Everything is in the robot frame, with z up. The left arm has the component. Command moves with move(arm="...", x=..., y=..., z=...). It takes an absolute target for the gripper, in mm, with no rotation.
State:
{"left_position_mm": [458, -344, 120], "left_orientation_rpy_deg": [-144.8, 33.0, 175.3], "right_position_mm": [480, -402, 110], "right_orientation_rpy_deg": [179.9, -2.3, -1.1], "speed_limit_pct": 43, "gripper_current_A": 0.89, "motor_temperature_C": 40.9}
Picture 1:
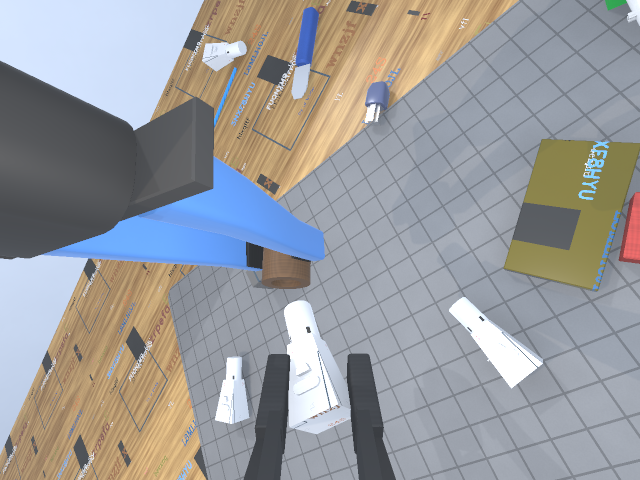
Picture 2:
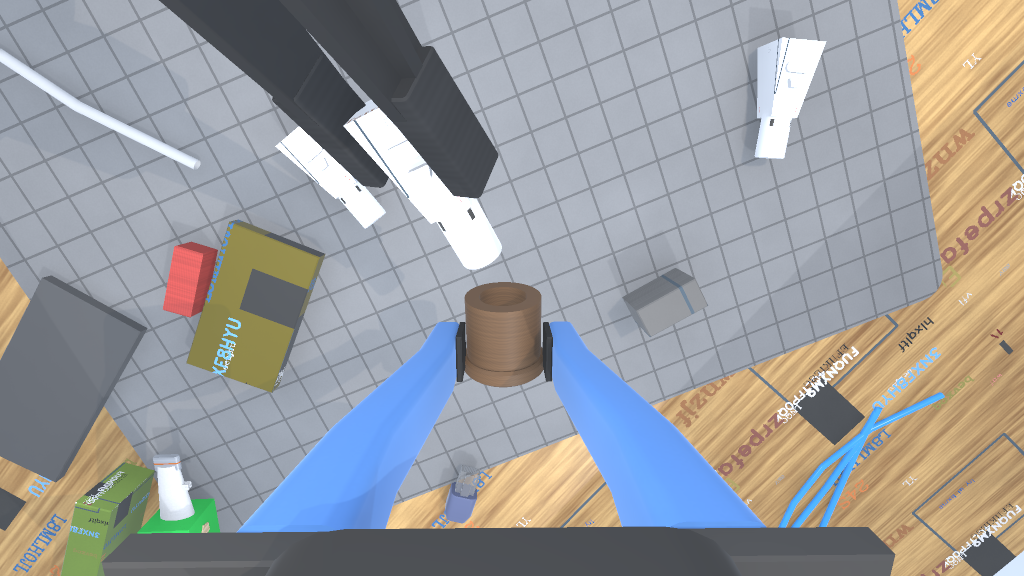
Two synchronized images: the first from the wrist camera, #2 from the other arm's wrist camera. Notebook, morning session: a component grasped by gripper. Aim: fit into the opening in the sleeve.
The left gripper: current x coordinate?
458 mm
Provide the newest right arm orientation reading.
[179.9, -2.3, -1.1]
